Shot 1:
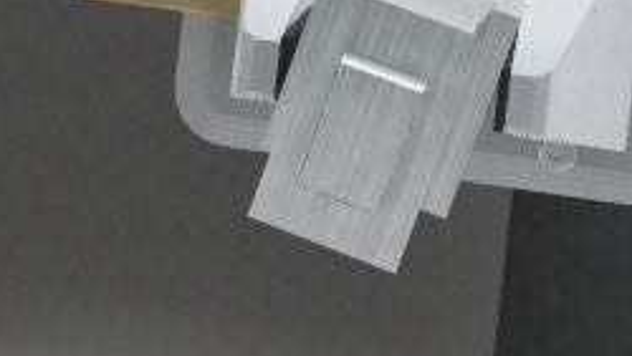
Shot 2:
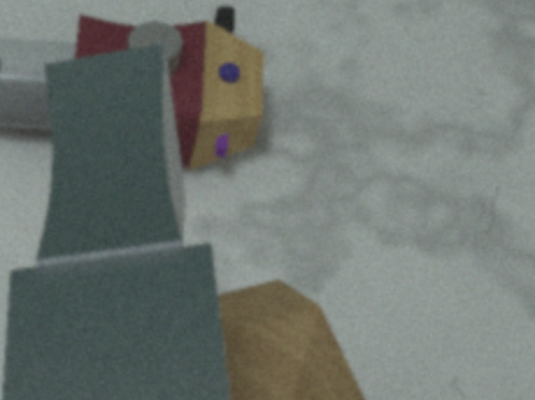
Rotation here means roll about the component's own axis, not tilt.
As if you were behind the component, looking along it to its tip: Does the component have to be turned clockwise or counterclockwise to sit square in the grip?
clockwise

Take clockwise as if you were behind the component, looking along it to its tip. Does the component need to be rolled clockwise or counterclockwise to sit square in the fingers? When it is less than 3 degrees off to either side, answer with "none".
clockwise

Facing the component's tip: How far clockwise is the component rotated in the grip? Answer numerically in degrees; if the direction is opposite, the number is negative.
13.2

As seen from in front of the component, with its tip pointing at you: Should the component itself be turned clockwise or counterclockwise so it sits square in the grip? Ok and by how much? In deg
13.2 degrees counterclockwise
